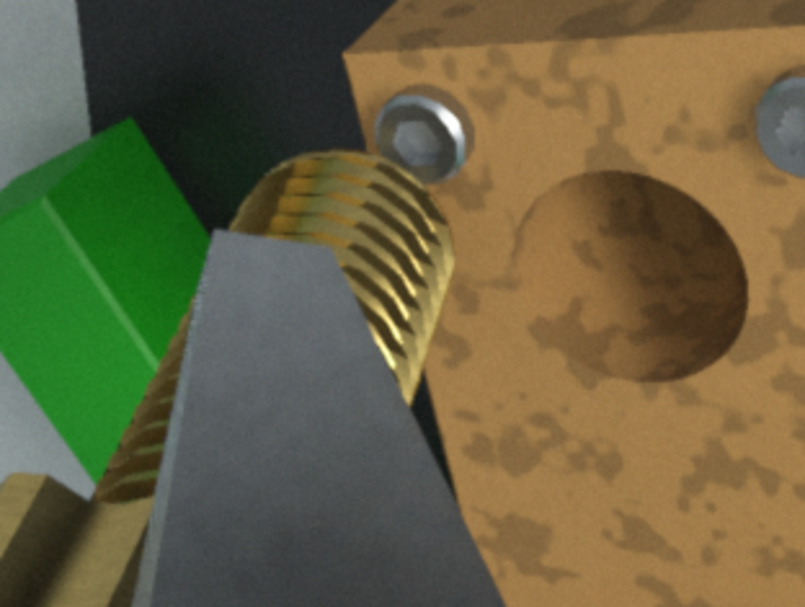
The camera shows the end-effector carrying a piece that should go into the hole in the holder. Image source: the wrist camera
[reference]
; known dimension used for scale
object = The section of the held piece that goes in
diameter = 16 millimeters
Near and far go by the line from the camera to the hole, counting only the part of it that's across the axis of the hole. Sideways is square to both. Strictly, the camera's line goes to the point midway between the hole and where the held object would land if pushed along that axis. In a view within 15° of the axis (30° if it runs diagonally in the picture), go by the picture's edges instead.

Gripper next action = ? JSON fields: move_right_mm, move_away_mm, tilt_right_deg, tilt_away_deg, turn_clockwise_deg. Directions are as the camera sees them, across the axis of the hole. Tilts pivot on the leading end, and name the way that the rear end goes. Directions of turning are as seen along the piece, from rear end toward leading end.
{"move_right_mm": 16.7, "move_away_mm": -9.5, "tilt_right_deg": -11, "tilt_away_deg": 10, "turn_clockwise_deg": 0}
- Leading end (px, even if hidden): [347, 245]
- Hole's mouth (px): [627, 280]
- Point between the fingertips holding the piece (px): [185, 499]
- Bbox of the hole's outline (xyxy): [513, 171, 748, 382]
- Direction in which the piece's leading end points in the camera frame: [0.28, -0.64, 0.72]
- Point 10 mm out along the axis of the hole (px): [571, 362]
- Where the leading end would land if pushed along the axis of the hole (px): [369, 219]
